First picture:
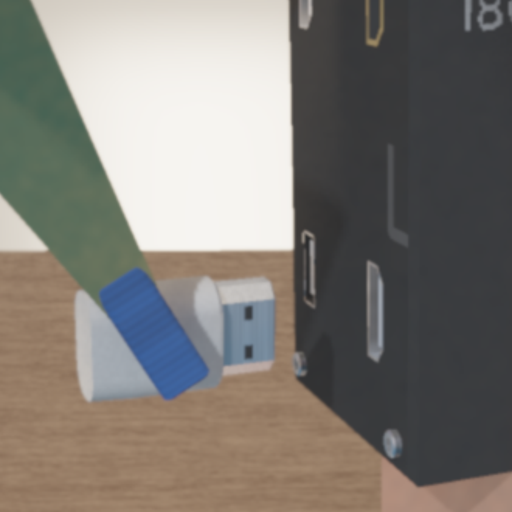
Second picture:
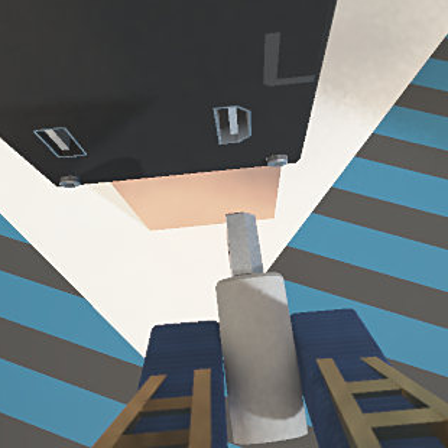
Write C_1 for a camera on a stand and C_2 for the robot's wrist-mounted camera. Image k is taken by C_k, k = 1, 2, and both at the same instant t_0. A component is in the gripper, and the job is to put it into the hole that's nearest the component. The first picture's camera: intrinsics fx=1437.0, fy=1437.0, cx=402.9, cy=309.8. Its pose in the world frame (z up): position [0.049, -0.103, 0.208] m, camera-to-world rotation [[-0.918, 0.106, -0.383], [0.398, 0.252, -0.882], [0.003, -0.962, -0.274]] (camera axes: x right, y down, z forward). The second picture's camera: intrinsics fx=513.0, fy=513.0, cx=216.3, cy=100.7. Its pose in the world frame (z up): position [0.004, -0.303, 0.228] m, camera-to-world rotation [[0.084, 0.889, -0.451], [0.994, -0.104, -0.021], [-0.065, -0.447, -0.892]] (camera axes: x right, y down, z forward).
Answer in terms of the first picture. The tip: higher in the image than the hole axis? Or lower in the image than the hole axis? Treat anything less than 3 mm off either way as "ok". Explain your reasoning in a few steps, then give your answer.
Tip at [270, 325], hole at [375, 313]
Gap along the axis ≈ 17.0 mm
Pushed straight in, it lands at [373, 313]
Its miss has a component of 0.3 px up in the image
Scale that way ≈ 6.41 px/mm
Offset = 0.3 / 6.41 = 0.0 mm
Answer: ok
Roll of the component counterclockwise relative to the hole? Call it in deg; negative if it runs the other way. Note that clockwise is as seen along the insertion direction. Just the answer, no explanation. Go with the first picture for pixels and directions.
-3
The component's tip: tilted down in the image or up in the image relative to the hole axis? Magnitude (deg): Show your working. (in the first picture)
Tip at [270, 325]
20 mm back along its center line: [141, 339]
If it were straight, that would be at [140, 340]
The difference has a component of 0.3 px up in the image
At about 6.84 px/mm, that's 0.3 / 6.84 = 0.0 mm
Its rear end leans asin(0.0 / 20) = 0° that way
Answer: 0 degrees
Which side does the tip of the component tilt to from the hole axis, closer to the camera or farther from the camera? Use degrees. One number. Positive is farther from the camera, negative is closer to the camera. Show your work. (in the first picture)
If it were straight, the component would be seen about 73° from end-on
It's seen about 71° from end-on
Its rear end leans 73 - 71 = 2° closer to the camera, so its tip points farther from the camera
Answer: 2
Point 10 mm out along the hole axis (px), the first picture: [315, 320]
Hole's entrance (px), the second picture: [233, 125]
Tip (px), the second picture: [239, 223]
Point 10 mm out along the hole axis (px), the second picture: [239, 180]
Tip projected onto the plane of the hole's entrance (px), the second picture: [229, 126]
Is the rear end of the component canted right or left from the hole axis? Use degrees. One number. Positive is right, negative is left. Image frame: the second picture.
2
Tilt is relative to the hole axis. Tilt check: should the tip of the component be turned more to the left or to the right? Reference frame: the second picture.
right
